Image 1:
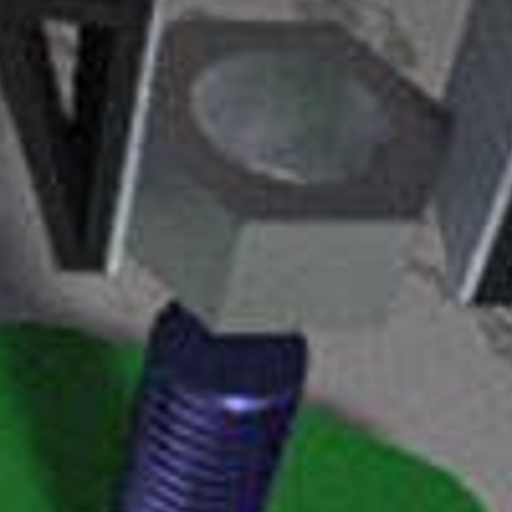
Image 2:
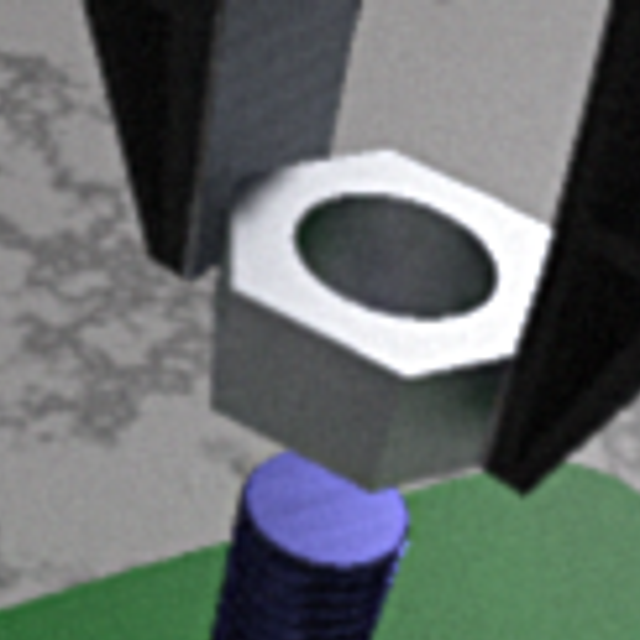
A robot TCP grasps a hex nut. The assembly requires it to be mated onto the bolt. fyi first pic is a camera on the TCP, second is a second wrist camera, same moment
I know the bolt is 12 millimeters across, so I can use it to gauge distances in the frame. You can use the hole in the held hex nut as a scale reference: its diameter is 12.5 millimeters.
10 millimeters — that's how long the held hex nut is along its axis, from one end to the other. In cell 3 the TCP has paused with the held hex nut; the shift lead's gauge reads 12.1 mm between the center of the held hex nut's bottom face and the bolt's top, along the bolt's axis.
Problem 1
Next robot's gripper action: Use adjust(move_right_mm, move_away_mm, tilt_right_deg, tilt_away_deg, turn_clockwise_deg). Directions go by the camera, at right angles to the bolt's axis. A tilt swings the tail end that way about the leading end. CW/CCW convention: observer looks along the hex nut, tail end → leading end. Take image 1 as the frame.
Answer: adjust(0.0, 0.2, 0, 0, 0)

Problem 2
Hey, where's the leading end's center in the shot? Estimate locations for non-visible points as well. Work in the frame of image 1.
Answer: (263, 227)

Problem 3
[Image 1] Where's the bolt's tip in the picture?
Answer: (231, 342)

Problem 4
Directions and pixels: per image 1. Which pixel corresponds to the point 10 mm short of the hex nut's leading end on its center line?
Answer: (291, 117)

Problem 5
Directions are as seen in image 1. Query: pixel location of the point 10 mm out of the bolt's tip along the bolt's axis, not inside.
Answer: (257, 246)

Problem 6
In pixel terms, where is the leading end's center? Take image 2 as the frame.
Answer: (364, 375)

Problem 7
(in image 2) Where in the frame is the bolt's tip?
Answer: (327, 504)

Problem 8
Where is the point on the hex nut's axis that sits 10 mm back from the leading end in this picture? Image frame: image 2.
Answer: (396, 256)

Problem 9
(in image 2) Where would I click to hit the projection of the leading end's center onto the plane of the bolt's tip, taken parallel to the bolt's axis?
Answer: (328, 503)

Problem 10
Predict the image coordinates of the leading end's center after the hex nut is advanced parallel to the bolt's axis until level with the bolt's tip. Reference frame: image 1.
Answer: (231, 344)

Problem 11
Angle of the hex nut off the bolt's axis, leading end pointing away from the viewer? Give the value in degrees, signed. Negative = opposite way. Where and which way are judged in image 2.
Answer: 0

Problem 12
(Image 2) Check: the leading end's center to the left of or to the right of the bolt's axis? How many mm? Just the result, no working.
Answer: right, 0.1 mm
